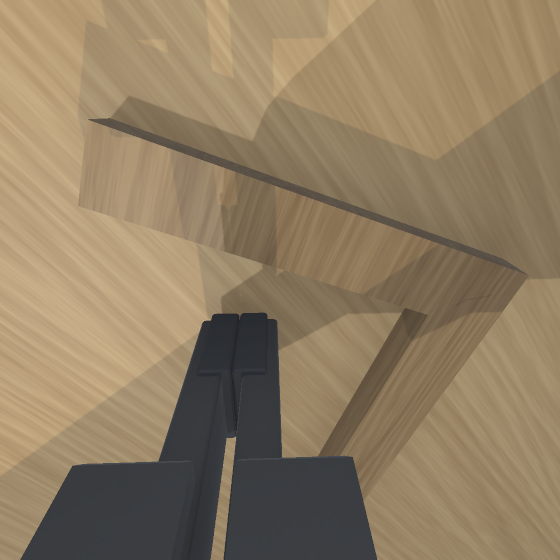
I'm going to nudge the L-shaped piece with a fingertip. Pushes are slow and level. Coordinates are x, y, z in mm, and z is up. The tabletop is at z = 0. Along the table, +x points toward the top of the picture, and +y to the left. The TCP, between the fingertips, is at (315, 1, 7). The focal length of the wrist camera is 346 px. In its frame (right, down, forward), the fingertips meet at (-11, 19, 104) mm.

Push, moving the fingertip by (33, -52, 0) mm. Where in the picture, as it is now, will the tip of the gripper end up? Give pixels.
(434, 236)

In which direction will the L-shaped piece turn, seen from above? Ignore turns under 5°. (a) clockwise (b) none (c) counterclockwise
a

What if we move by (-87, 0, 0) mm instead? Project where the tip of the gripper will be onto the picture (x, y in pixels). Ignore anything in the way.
(252, 516)
